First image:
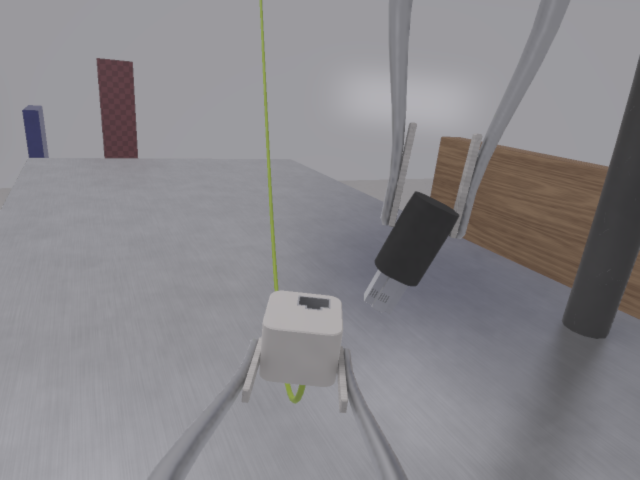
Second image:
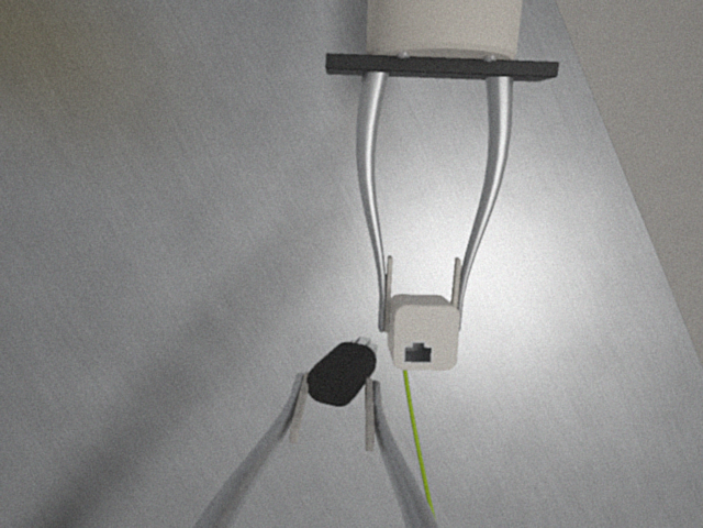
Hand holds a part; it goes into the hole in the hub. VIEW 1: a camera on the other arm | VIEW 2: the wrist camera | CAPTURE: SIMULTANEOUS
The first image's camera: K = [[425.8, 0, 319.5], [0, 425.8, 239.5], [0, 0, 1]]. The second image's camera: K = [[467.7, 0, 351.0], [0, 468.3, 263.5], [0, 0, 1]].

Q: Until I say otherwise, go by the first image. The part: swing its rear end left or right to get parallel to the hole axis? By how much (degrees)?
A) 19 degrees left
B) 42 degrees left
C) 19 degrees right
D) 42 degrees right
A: A
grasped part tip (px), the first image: (376, 304)
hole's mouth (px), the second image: (418, 354)
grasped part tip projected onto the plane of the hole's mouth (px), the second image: (363, 345)
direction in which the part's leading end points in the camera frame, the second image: [0.29, -0.11, 0.95]
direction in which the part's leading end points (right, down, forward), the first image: [-0.42, 0.84, 0.34]
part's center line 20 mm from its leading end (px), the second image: (351, 363)
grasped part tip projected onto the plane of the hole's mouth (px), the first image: (375, 313)
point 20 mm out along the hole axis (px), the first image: (319, 256)
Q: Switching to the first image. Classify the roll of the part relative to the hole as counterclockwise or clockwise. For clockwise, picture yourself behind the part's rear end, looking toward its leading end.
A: clockwise
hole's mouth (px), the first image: (314, 302)
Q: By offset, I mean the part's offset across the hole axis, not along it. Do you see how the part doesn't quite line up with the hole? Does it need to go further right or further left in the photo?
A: It needs to go further left.
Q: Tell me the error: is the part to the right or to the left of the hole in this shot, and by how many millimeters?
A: To the right, 24.9 millimeters
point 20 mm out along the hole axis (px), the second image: (426, 371)
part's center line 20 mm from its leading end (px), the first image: (401, 262)
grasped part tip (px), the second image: (364, 348)
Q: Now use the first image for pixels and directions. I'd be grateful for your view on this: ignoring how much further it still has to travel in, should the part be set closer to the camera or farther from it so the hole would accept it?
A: farther
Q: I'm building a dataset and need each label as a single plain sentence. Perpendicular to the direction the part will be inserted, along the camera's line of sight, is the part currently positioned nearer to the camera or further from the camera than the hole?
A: It is positioned nearer to the camera.
